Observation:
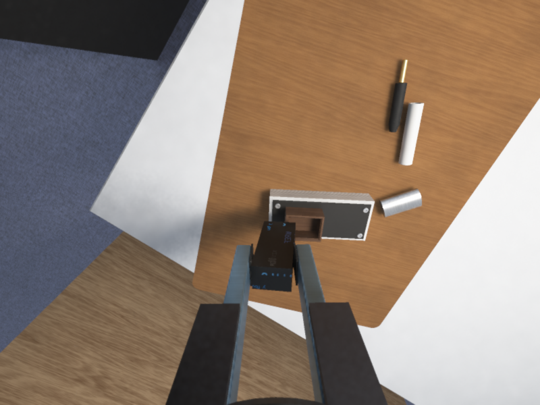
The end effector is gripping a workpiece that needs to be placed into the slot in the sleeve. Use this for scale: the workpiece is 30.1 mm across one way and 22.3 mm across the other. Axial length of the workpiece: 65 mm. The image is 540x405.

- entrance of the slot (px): (303, 228)
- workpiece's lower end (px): (279, 231)
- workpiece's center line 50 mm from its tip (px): (273, 265)
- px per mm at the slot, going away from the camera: 0.9
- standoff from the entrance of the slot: 3.6 mm
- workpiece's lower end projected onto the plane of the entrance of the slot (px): (279, 229)
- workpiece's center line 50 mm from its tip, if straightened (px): (280, 266)
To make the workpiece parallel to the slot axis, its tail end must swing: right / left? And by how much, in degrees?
right, 6°
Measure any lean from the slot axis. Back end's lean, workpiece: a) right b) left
b
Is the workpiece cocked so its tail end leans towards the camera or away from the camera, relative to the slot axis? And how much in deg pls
towards, 1°
